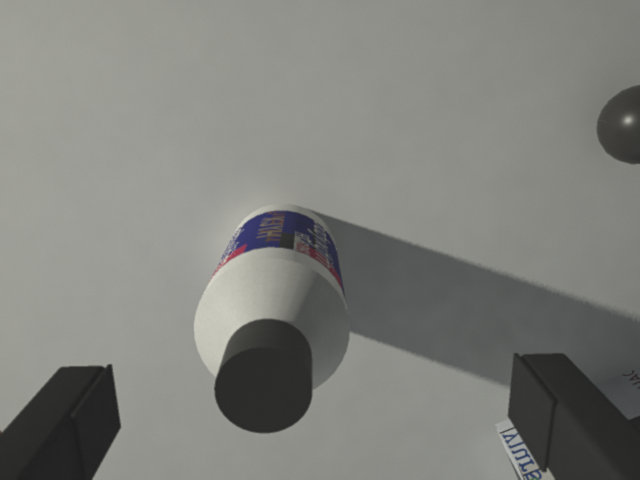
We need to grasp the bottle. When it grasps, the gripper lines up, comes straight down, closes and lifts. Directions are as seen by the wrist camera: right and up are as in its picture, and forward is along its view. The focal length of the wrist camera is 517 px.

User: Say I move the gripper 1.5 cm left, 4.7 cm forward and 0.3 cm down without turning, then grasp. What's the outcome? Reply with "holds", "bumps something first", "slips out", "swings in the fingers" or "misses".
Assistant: holds
